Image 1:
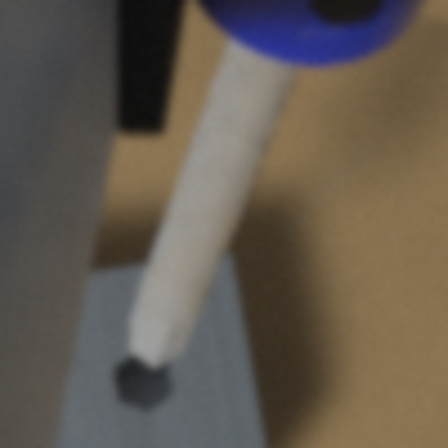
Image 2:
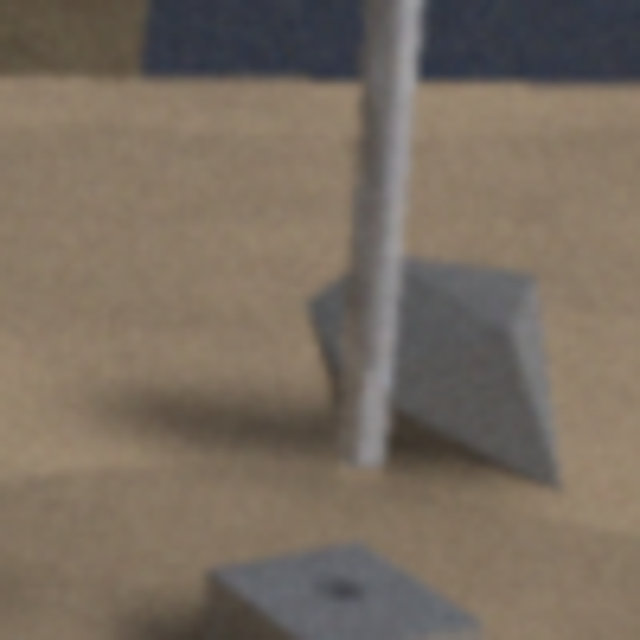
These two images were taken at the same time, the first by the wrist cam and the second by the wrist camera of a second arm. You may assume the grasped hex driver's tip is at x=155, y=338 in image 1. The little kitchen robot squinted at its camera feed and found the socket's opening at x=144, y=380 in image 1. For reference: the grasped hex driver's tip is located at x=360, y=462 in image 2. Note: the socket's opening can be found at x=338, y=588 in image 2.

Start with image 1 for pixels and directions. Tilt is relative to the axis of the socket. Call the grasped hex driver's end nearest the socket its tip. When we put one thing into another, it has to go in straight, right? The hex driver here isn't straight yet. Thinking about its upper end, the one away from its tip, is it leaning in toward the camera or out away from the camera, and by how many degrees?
Out away from the camera, 2 degrees.
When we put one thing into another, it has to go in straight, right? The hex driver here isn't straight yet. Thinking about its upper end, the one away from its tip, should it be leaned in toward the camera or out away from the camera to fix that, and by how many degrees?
In toward the camera, 2 degrees.
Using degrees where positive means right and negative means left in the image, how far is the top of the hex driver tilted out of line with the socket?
6°
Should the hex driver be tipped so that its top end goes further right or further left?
left
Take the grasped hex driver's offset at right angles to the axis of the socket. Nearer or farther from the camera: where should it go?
farther
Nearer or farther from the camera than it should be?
nearer
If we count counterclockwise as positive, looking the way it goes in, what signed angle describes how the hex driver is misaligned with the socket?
-11°
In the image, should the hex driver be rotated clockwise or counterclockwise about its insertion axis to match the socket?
counterclockwise
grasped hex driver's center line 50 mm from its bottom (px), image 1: x=255, y=78
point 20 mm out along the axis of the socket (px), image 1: x=150, y=303
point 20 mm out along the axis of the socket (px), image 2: x=364, y=404
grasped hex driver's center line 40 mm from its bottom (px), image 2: x=390, y=46
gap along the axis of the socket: 13.6 mm
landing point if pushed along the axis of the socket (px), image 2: x=342, y=585
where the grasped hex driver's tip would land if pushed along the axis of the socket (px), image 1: x=150, y=389
